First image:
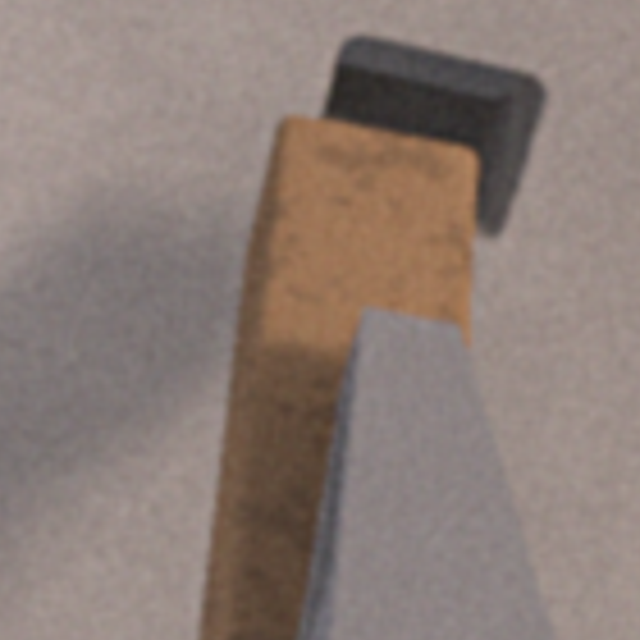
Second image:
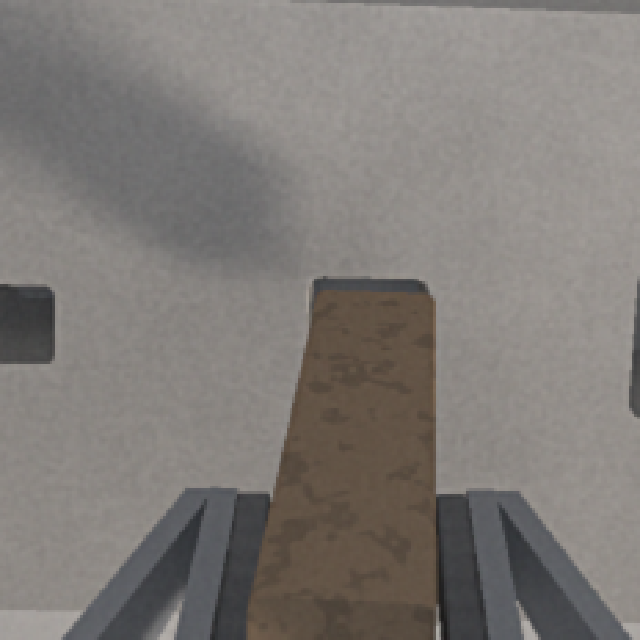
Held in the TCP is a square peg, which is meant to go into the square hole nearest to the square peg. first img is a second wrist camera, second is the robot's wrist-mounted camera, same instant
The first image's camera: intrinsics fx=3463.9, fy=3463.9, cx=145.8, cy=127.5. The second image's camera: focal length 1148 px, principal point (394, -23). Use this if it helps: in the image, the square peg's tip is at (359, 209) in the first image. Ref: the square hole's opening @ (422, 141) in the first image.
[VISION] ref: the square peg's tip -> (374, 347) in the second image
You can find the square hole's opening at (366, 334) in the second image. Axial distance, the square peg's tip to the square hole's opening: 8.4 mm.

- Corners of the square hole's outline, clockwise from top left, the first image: (343, 31), (551, 80), (498, 247), (297, 200)
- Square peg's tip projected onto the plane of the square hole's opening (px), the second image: (374, 305)
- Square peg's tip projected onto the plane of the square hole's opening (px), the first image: (371, 120)

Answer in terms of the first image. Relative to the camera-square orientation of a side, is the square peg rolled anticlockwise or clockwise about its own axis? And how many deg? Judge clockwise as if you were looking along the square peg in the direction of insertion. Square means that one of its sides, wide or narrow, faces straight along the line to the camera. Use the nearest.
Clockwise, 8°
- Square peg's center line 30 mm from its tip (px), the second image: (349, 591)
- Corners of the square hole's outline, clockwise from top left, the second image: (309, 276), (428, 280), (423, 391), (305, 388)

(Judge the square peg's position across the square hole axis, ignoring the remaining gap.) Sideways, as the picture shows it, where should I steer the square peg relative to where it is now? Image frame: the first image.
Further right

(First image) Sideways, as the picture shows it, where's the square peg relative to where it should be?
Too far left
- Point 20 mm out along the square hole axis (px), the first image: (397, 367)

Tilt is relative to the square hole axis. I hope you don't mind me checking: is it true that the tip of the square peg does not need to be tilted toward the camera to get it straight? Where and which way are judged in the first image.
Yes

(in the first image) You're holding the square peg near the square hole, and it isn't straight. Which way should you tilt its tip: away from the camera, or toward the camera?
away
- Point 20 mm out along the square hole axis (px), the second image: (366, 452)
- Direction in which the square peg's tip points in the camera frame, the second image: [0.03, -0.18, 0.98]
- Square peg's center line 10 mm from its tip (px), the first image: (349, 335)

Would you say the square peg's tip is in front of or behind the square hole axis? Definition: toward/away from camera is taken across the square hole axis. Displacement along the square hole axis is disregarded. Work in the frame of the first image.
In front
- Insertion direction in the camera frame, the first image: [0.13, -0.55, 0.83]

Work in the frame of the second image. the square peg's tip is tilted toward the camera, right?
yes
